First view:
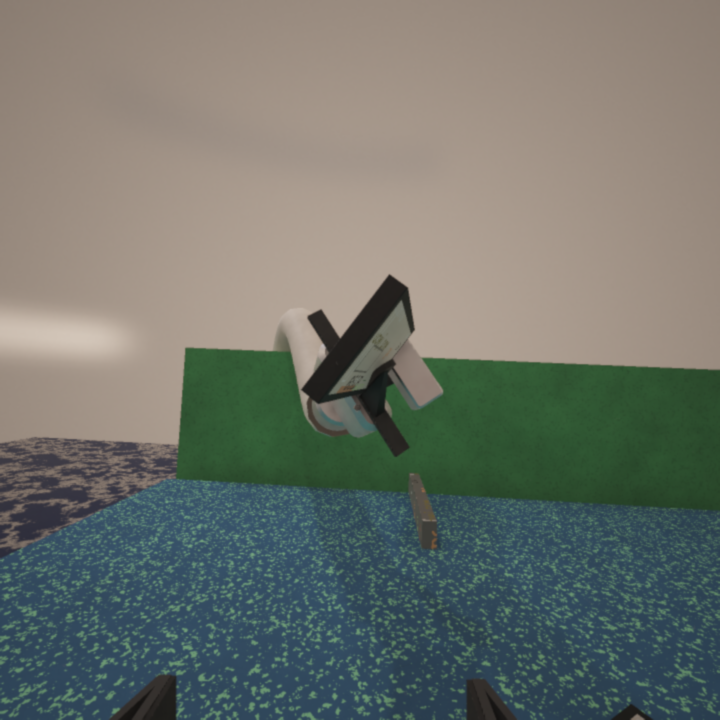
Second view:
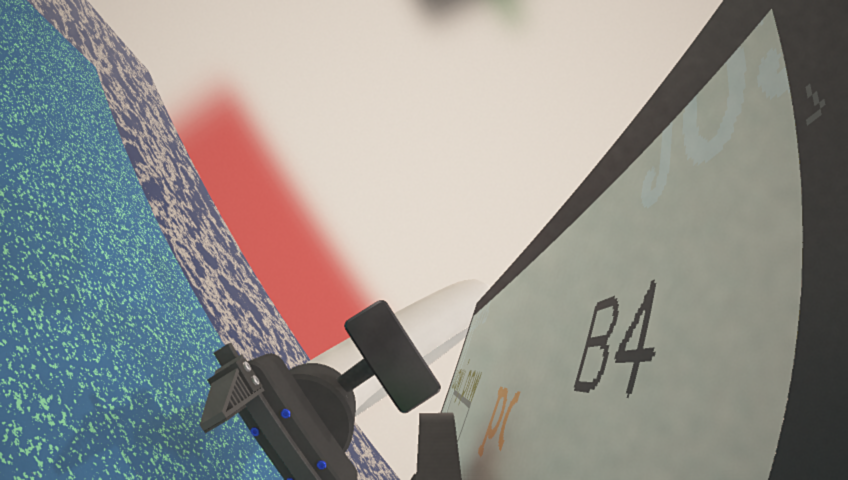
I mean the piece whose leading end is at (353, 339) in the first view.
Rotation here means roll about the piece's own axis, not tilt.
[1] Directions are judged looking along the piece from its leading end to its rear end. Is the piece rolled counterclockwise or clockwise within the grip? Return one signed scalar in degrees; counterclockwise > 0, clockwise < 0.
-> +18.6
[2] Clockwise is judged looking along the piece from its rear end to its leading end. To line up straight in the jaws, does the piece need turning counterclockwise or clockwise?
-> Counterclockwise
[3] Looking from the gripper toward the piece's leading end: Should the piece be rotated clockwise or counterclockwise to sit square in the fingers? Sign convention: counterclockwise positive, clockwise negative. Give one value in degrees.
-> +18.6
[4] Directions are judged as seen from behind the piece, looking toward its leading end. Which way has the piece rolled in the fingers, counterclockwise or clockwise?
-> Clockwise
